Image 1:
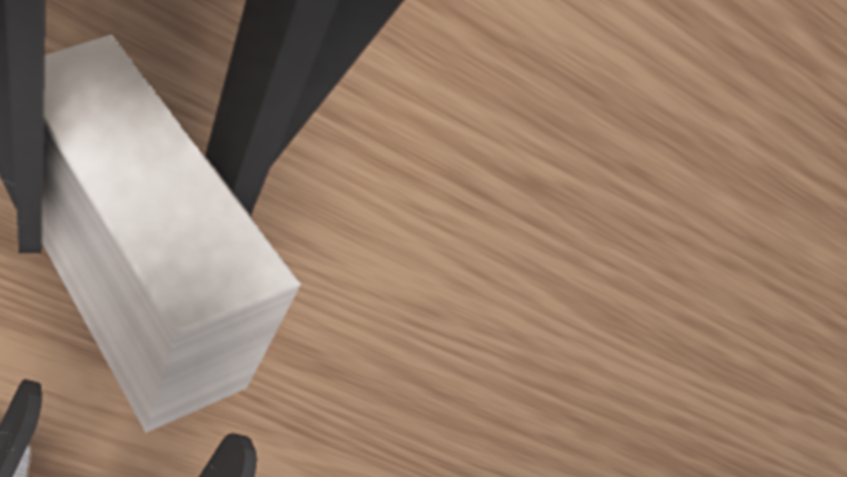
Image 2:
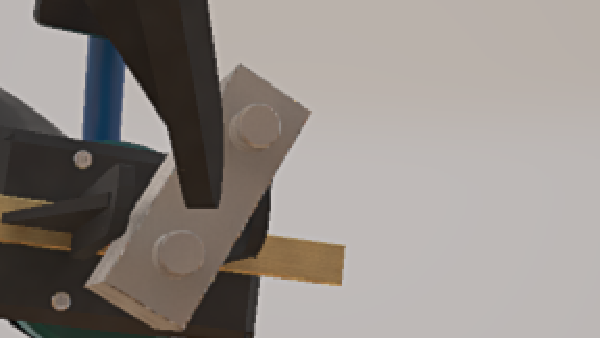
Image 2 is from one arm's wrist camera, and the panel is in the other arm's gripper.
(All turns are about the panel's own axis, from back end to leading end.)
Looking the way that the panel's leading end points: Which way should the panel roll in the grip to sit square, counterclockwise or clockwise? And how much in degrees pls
clockwise, 24 deg
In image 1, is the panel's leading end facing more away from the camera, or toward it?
away
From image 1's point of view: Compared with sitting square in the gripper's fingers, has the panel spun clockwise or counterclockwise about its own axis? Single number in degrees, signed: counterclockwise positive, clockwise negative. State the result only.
24
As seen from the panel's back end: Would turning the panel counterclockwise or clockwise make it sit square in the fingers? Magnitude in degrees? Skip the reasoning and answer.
clockwise, 24 deg
